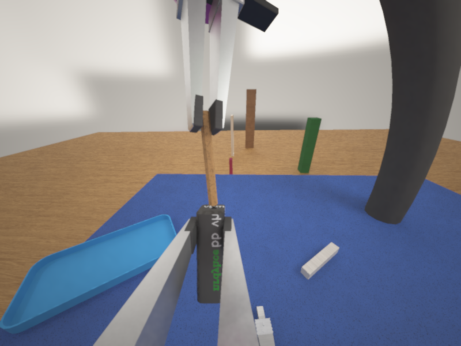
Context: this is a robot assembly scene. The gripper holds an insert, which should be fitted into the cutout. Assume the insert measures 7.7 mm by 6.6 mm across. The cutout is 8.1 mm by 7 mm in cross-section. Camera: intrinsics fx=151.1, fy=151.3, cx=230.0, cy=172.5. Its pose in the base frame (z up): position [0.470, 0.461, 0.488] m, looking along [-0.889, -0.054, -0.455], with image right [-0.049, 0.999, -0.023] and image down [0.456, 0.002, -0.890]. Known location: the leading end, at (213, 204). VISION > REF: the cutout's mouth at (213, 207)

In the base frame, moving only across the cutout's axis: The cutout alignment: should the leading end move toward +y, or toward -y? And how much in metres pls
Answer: 0.001 m -y
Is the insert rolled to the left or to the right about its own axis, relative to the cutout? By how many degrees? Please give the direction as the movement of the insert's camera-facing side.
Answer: Hard to tell from this view: probably between 15 degrees left and 36 degrees right. I'd look again from closer, or from another side.
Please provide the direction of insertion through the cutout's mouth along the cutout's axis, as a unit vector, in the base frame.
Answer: [0.42, 0.00, -0.91]
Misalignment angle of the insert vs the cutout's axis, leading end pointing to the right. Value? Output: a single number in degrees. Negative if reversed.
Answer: 5
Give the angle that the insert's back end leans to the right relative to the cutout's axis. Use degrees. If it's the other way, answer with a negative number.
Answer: -5
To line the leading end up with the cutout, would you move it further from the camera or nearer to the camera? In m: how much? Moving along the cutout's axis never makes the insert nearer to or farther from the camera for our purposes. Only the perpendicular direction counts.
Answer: Hard to tell from this view: somewhere between 0.003 m nearer and 0.011 m further. A closer look or another angle would help.
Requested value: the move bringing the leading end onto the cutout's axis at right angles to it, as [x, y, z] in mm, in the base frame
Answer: [-5.7, -0.7, -2.7]
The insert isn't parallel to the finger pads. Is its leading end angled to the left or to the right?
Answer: right
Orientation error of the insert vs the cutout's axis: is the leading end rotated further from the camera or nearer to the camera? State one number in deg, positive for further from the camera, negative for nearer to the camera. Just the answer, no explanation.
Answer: 9
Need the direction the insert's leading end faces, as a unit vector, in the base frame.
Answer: [0.26, 0.06, -0.96]
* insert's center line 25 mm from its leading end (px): (210, 175)
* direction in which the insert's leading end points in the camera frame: [0.07, 0.98, 0.20]
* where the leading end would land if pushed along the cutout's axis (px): (213, 209)
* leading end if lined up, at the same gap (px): (213, 202)
